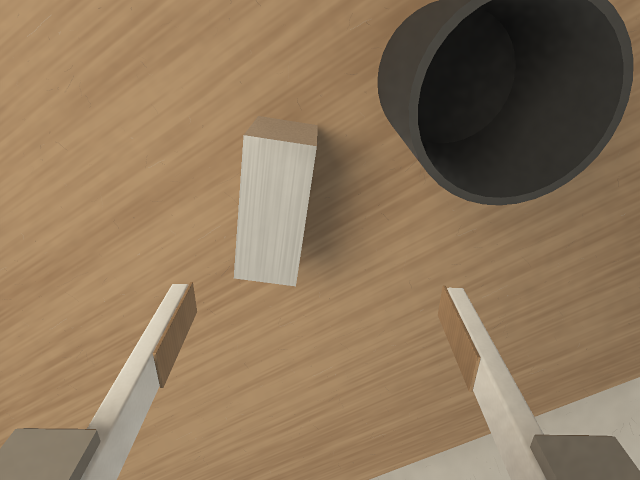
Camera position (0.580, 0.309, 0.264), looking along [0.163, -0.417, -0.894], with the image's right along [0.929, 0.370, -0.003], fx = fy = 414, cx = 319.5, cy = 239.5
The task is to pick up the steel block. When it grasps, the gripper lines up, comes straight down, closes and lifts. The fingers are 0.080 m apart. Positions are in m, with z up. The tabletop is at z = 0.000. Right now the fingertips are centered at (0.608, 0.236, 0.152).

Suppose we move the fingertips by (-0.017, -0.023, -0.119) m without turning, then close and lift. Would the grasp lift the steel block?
Yes

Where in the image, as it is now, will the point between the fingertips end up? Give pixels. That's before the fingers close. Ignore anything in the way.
(278, 206)
